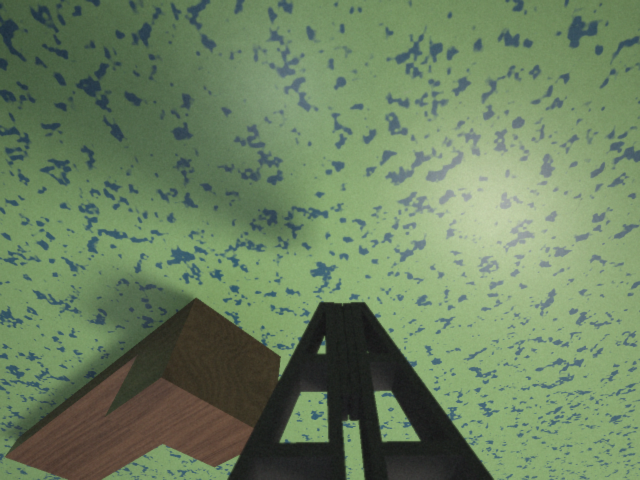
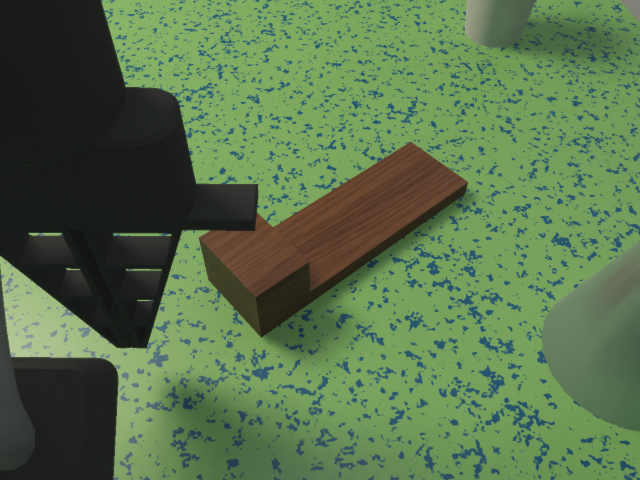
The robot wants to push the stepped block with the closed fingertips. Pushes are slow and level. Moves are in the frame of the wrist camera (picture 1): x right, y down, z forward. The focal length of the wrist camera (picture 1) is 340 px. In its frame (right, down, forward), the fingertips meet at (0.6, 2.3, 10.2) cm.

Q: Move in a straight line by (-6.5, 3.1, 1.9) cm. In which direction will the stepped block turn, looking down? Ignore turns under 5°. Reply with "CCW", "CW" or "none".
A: CCW
